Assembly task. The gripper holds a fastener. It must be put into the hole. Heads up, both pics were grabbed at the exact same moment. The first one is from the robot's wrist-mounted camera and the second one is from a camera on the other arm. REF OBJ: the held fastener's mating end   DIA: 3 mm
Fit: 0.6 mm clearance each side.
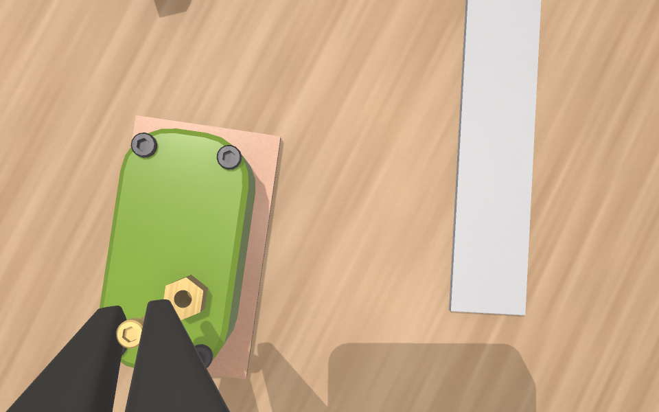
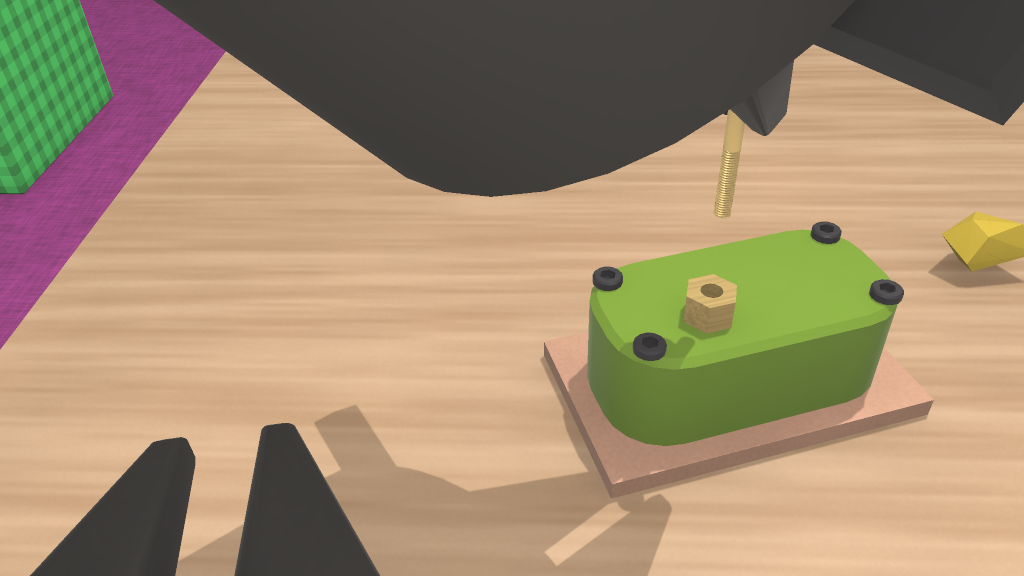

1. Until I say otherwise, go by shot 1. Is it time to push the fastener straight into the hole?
Yes. It's lined up and straight, so push it straight in.
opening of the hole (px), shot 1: (182, 299)
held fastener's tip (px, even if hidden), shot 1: (165, 311)
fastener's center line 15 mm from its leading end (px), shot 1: (145, 324)
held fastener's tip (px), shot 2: (722, 214)
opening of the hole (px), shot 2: (711, 290)
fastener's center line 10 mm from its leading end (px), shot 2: (729, 163)
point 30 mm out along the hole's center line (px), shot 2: (733, 148)
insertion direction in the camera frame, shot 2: [0.03, 0.78, 0.63]
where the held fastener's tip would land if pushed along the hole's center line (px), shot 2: (710, 291)
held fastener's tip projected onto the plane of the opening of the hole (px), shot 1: (183, 300)
